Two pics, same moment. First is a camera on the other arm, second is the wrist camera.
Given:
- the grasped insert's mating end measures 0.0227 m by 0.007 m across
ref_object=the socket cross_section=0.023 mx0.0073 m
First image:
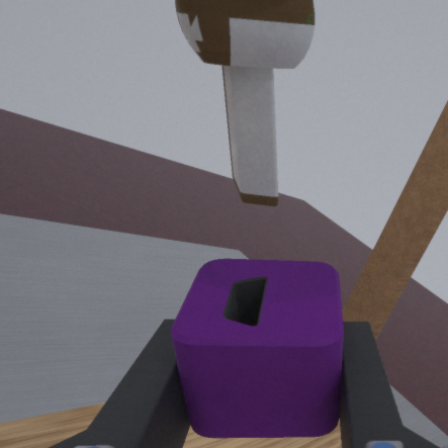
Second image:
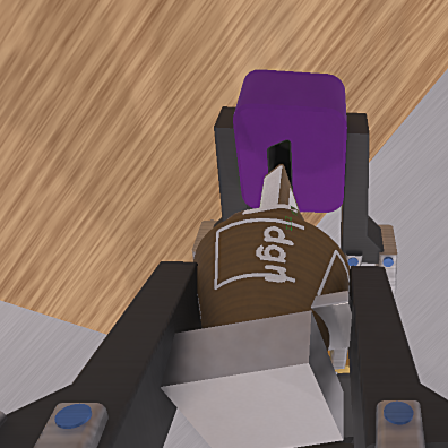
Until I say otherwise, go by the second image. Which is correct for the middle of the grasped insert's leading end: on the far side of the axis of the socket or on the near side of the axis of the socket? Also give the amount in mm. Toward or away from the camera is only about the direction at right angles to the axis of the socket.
Near side, 6.0 mm
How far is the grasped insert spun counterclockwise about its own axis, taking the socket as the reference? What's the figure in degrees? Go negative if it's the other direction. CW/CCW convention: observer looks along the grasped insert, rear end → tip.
+15
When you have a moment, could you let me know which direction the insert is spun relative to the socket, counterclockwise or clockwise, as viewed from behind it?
Counterclockwise
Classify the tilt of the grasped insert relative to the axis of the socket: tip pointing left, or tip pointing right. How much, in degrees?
0°
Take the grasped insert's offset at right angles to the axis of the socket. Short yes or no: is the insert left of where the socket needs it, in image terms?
No
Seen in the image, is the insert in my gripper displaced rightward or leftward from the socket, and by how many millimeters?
Rightward, 1.9 mm
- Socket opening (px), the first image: (246, 298)
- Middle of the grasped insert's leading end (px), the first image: (253, 190)
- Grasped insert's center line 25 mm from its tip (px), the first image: (243, 51)
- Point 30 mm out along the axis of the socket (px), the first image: (233, 164)
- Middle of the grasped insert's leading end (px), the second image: (283, 195)
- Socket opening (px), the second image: (280, 170)
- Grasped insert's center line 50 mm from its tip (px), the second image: (270, 313)
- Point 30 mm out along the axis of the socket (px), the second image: (273, 223)
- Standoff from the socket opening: 23.4 mm
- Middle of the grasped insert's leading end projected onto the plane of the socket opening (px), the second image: (287, 156)
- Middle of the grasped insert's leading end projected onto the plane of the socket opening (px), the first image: (260, 287)
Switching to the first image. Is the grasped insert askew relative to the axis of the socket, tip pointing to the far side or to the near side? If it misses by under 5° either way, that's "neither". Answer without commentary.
neither
